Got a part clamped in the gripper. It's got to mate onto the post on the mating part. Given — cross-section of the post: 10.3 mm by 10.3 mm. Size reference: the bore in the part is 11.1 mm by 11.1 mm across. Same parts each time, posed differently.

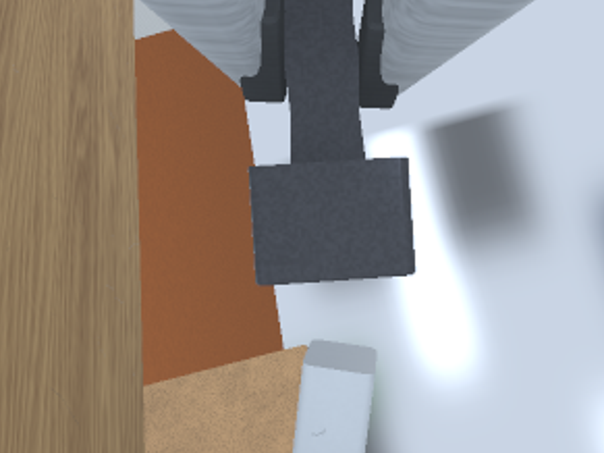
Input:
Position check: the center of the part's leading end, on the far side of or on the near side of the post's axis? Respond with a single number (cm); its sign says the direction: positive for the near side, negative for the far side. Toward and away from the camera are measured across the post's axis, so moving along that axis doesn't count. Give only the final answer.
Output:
0.6

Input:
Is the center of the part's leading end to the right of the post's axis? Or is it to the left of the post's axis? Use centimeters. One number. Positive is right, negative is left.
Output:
-0.2

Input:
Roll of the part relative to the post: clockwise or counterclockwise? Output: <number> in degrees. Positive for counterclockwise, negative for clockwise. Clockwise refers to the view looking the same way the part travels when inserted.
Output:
8

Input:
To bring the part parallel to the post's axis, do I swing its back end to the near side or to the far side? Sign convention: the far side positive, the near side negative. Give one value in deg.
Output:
-7
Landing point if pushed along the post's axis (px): (322, 370)
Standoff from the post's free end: 1.4 cm

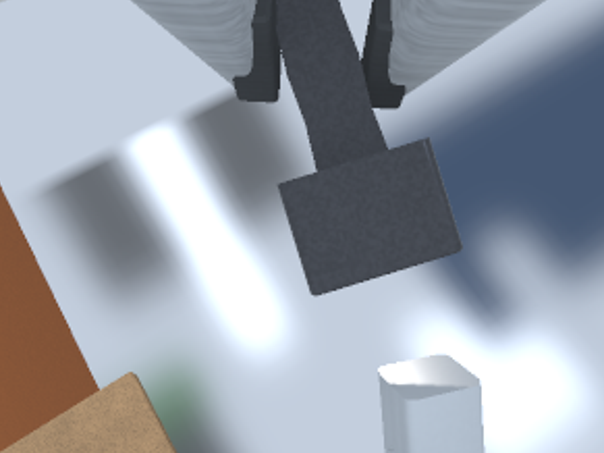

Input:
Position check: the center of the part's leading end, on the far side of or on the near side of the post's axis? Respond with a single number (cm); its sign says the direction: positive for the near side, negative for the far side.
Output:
-0.7

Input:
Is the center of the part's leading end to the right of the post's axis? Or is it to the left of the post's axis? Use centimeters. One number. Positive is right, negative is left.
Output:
-0.5

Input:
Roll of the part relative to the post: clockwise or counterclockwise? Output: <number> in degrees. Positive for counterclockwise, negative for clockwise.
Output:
-16

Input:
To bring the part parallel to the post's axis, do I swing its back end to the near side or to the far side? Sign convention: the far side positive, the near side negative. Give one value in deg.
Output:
-6
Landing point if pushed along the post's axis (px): (389, 354)
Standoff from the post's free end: 1.3 cm

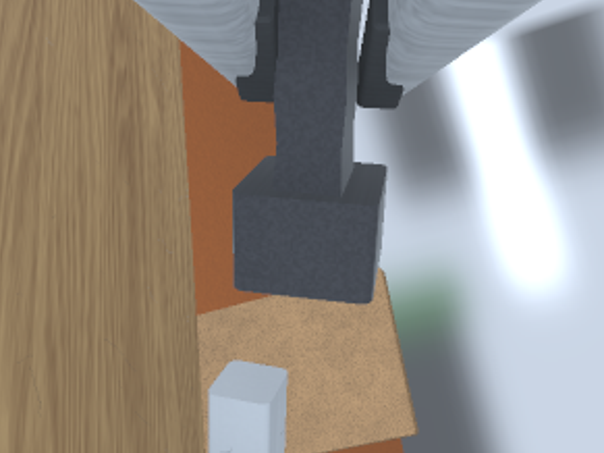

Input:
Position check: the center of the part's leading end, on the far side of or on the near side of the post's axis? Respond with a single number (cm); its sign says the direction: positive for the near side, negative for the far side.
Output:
0.1

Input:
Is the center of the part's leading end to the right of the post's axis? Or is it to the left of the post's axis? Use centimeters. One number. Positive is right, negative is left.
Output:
0.9

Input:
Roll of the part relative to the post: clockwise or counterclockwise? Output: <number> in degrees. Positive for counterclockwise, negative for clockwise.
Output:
5

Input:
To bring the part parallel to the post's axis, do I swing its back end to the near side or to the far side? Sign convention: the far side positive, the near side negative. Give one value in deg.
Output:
4
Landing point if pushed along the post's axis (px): (307, 384)
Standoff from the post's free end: 2.0 cm

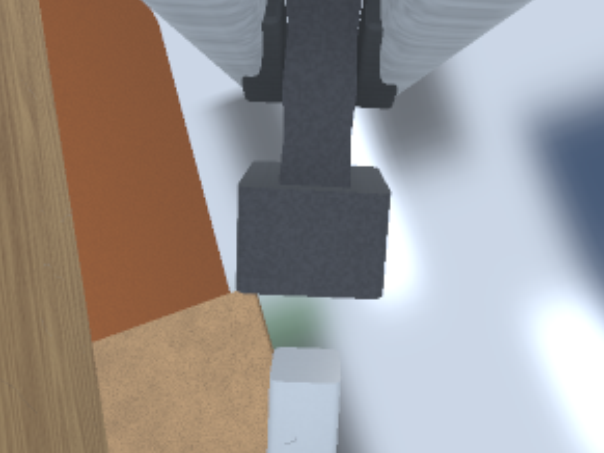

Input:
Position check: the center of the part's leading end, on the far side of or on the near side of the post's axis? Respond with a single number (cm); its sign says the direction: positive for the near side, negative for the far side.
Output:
0.0

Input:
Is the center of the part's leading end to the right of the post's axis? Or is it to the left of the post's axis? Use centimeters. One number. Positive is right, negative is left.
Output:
0.0

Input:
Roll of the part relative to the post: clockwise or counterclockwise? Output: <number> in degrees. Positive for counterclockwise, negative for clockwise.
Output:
0

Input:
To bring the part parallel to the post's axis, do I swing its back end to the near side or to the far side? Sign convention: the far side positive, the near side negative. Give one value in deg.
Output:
0
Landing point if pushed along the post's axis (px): (306, 364)
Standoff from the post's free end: 1.5 cm

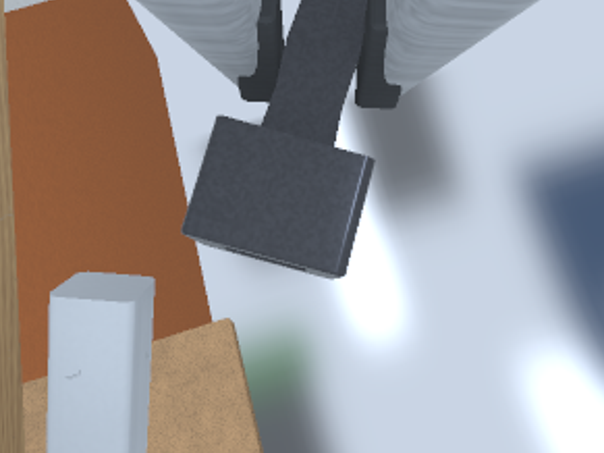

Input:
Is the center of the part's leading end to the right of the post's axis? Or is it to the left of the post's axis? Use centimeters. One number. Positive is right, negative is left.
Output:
1.9

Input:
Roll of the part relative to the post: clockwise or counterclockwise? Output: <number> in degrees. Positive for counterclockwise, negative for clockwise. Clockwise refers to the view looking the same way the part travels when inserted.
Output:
0

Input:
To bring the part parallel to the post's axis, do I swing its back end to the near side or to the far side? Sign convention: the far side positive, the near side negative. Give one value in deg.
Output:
-16
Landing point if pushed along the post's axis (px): (262, 296)
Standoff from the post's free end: 0.5 cm

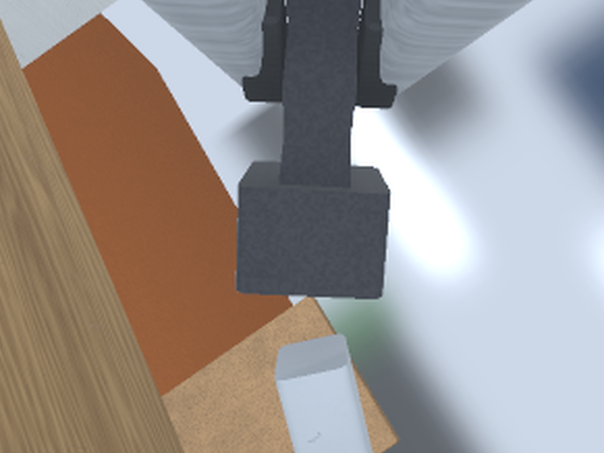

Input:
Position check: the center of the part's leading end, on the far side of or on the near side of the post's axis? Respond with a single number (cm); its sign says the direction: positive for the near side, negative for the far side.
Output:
-0.3

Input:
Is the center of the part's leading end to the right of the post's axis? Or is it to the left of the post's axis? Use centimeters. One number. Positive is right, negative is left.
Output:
0.3

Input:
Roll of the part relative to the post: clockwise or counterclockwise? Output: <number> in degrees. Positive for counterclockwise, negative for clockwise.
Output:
0
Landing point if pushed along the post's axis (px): (327, 341)
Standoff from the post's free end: 1.1 cm

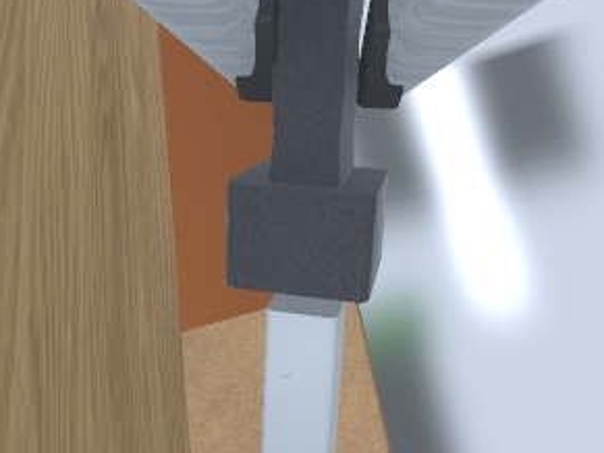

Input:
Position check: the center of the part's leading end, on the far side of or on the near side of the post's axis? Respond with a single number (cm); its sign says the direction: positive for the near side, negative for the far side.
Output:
0.0

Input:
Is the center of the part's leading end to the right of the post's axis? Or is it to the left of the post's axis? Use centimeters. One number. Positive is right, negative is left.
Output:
0.0

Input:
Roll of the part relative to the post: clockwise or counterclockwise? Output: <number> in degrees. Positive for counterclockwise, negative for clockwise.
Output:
0

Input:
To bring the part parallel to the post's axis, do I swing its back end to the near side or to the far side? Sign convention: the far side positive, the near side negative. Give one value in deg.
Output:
0
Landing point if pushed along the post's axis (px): (308, 300)
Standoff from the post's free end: 0.5 cm
